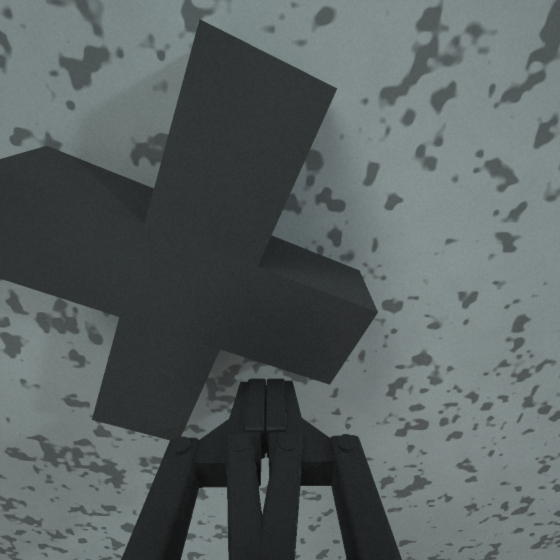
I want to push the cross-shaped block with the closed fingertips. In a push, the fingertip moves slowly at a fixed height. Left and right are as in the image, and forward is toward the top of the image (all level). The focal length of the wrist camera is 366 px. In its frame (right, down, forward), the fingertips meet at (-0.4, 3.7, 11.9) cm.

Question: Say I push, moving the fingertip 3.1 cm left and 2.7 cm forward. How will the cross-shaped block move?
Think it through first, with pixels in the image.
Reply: The push goes from (266, 392) to (157, 324).
In the image, it goes mostly left.
The center of mass is at (195, 271).
The push's line passes below the center of mass.
Pushing left, below the center of mass, turns it clockwise.
Answer: It slides, and turns clockwise by about 25° (seen from above).
